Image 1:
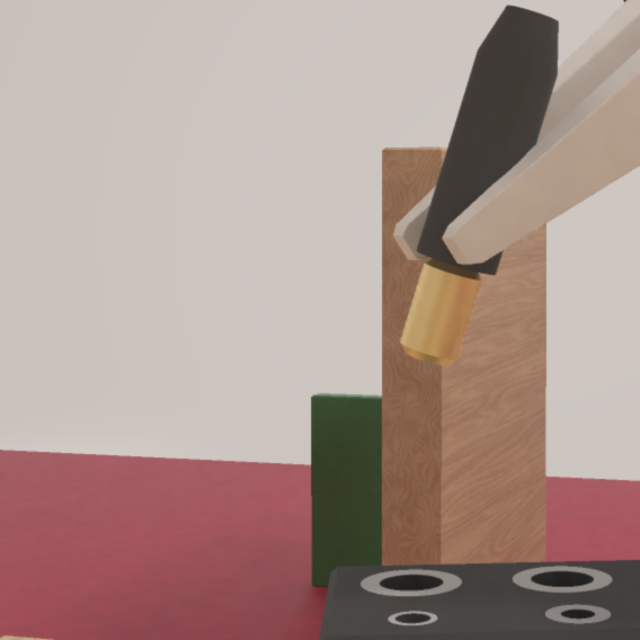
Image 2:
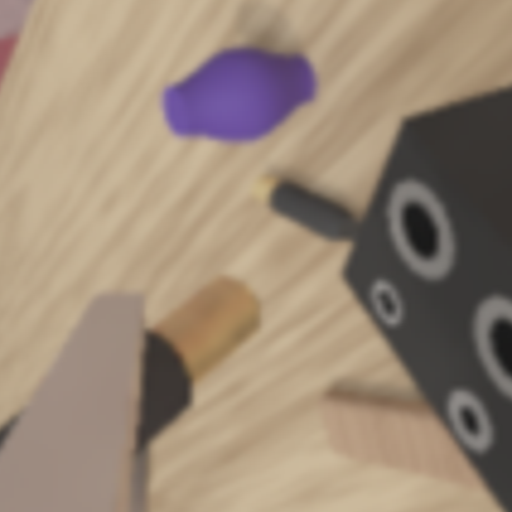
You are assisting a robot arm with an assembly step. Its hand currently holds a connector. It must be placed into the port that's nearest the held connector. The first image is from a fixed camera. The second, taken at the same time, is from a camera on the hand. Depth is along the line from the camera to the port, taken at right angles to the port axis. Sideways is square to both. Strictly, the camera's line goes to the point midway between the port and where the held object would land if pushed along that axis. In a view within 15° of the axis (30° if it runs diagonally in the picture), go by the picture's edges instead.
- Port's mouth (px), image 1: [411, 582]
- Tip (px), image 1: [426, 358]
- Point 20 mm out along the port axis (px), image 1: [411, 437]
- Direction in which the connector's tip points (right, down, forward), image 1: [-0.30, 0.95, 0.05]
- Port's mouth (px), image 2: [420, 229]
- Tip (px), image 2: [243, 298]
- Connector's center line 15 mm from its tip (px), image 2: [152, 373]
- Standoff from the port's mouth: 30.4 mm
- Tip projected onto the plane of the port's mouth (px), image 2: [435, 227]
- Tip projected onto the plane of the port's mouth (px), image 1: [426, 576]
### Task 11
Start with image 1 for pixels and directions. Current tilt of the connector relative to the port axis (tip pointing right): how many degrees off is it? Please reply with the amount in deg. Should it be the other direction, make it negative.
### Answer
-17
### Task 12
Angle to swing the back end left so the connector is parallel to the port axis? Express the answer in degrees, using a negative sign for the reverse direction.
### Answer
17
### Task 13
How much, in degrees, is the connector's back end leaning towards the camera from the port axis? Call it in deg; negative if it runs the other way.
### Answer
3
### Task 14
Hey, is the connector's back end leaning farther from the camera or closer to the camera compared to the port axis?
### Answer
Closer
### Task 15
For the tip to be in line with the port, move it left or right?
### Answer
Left
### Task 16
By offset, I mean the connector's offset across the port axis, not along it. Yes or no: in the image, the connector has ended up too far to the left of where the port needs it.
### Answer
No
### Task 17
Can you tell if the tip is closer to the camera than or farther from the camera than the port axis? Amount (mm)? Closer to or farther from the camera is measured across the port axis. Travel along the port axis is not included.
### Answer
Farther, 3.1 mm
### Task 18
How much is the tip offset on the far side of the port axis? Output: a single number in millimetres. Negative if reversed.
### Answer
3.1
